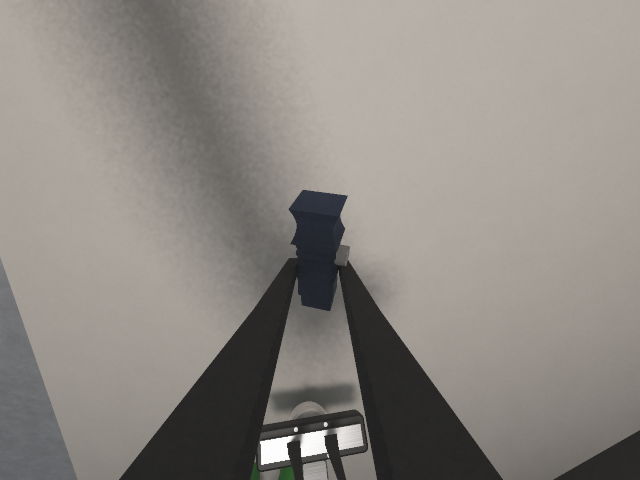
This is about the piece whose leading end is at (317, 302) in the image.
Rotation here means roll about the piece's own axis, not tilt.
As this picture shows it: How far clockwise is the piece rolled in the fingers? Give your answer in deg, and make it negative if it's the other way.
14

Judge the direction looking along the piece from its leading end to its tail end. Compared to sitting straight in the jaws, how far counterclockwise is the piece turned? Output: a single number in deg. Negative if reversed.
14

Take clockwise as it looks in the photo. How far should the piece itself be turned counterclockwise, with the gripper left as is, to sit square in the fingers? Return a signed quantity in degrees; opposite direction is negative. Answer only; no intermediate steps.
14
